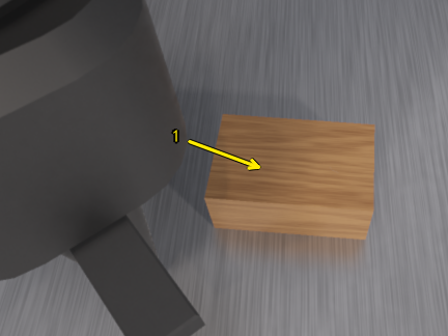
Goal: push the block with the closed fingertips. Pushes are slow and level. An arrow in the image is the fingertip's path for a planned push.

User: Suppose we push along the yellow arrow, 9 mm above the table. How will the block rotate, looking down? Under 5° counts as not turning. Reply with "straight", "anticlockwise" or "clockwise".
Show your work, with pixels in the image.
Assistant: The push goes from (189, 141) to (258, 167).
In the image, it goes mostly right.
The center of mass is at (293, 176).
The push's line passes through the center of mass.
Pushing right, through the center of mass, slides it with almost no turn.
Answer: straight
